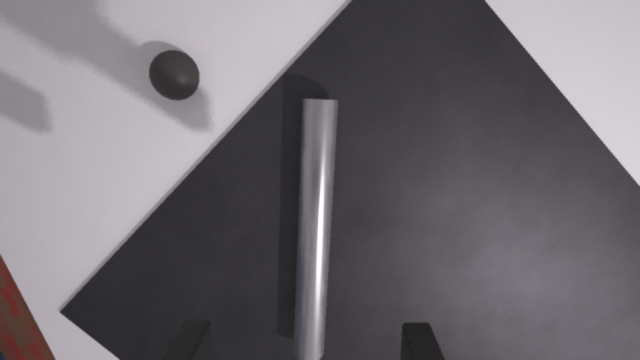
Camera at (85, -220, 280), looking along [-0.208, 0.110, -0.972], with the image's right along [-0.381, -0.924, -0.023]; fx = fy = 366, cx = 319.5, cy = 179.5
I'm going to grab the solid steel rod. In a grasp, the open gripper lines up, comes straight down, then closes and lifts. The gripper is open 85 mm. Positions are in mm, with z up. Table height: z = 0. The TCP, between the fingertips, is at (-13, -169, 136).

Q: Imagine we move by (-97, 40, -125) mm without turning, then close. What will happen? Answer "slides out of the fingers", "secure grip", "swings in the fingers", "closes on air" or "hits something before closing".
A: swings in the fingers
